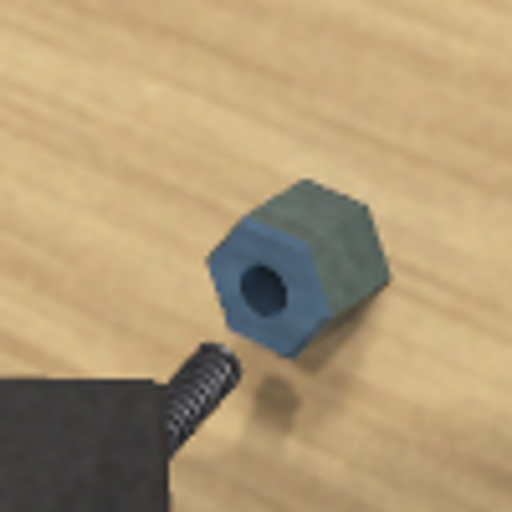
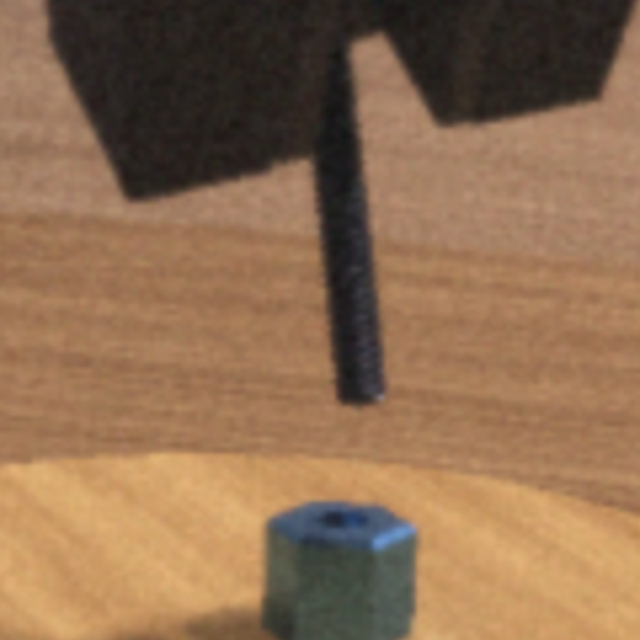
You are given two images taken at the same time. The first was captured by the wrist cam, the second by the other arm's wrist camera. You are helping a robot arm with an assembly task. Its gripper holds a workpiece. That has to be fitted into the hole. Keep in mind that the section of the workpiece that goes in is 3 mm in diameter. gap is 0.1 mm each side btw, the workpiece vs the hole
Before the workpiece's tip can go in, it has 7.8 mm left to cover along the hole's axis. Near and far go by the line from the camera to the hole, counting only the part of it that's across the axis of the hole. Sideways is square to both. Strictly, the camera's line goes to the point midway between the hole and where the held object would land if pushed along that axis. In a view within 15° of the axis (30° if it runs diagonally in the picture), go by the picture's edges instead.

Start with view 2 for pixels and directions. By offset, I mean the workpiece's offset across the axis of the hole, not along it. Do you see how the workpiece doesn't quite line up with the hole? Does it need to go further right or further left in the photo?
It needs to go further left.

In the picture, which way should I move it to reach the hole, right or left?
left

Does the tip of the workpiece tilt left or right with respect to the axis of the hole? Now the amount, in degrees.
right, 7°

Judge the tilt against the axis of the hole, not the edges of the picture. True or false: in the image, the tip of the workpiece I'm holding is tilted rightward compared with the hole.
True

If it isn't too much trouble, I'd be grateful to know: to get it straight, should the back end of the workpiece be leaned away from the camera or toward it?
Away

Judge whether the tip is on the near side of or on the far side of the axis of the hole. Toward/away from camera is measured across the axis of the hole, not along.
near side
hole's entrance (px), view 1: [263, 291]
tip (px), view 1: [220, 363]
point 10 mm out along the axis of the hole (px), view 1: [160, 357]
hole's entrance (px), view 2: [341, 519]
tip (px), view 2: [361, 397]
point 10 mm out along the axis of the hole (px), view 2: [345, 348]
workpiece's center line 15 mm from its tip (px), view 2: [334, 139]
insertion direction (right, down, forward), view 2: [0.01, 0.92, 0.38]
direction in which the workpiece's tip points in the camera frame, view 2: [0.15, 0.85, 0.51]
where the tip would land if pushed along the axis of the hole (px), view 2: [357, 532]
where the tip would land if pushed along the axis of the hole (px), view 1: [299, 309]
